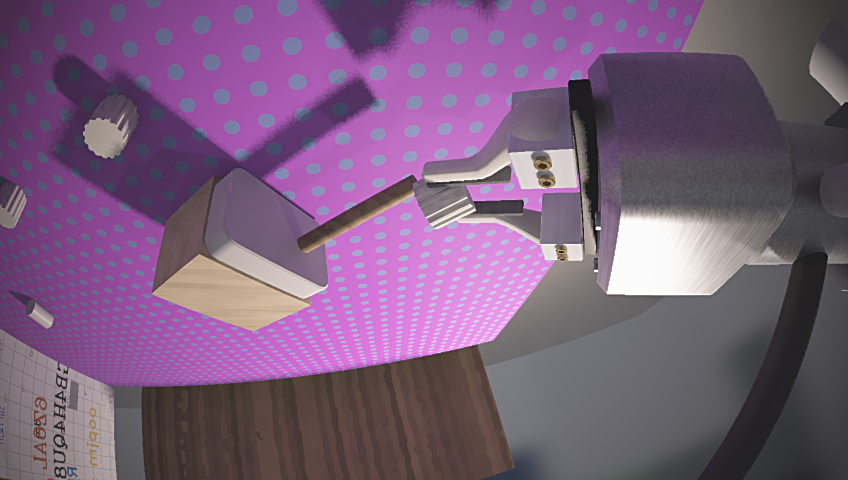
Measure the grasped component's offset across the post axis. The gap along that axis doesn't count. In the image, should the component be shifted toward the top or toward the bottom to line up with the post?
Toward the top

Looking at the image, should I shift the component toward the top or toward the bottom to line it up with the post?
Shift it toward the top of the image.

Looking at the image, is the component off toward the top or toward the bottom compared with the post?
It's off toward the bottom of the image.

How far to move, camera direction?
14.2 mm away from the camera.

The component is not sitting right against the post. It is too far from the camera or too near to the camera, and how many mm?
Too near to the camera, by 14.2 mm.
